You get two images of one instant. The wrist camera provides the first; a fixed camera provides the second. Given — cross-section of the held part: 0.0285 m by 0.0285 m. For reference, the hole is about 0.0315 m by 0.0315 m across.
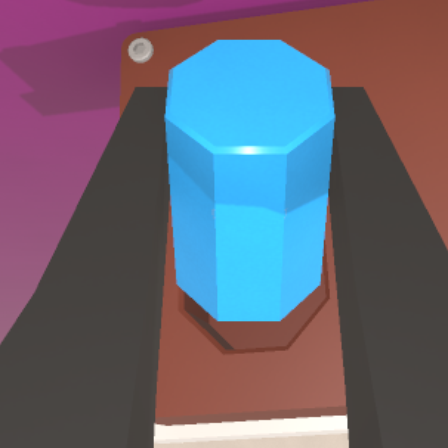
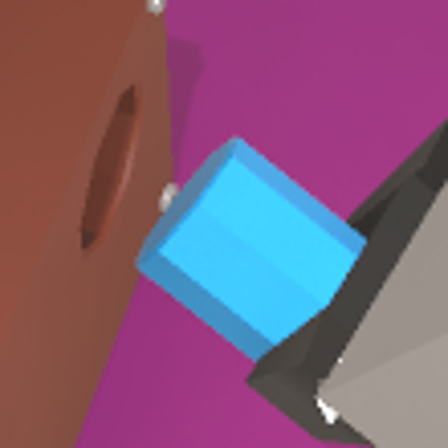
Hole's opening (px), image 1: [251, 271]
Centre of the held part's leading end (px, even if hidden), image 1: [248, 262]
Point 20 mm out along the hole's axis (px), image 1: [231, 252]
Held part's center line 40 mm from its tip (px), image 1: [249, 123]
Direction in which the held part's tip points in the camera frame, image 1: [0.00, 0.79, 0.61]
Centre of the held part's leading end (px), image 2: [184, 199]
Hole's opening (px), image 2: [112, 169]
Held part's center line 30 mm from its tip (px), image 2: [308, 298]
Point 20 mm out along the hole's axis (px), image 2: [212, 197]
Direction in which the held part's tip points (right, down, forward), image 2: [-0.78, -0.63, -0.04]
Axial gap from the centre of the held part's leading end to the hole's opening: 15.4 mm
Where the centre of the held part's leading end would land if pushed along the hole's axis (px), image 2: [108, 176]
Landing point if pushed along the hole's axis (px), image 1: [262, 276]

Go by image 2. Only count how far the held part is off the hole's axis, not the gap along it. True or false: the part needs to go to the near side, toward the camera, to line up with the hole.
False

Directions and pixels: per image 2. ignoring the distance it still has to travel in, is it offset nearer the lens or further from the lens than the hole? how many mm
nearer the lens, 2.2 mm

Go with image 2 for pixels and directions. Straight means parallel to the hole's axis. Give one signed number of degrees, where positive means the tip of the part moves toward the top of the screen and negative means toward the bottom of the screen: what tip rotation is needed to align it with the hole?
-22

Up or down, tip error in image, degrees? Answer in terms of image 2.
Up 22°

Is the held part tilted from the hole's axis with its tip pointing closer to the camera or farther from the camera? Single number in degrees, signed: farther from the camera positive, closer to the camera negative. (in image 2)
-17

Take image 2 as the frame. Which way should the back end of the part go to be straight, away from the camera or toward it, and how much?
Toward the camera, 17 degrees.

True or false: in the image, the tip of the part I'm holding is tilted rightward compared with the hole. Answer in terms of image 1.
False

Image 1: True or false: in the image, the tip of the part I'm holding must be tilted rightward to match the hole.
True
